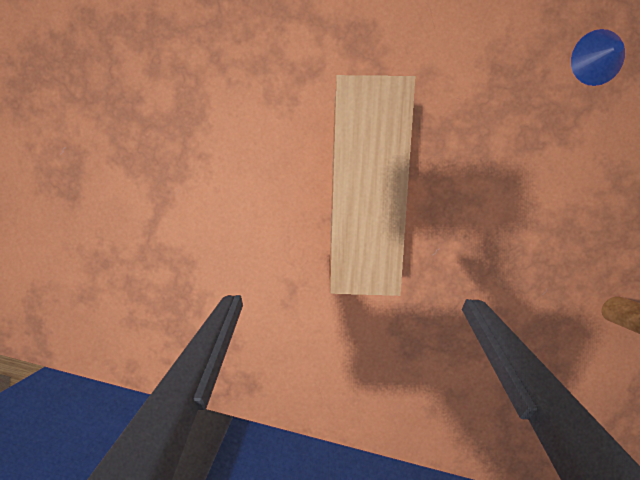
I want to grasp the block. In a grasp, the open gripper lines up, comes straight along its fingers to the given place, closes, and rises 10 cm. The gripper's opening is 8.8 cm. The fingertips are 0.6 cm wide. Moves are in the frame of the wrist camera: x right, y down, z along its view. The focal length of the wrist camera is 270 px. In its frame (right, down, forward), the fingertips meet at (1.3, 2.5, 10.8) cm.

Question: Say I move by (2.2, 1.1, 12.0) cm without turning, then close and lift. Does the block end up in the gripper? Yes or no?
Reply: No

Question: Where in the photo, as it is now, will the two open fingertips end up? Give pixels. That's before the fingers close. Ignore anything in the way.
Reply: (309, 281) and (414, 283)

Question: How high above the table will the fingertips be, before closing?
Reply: 1.0 cm
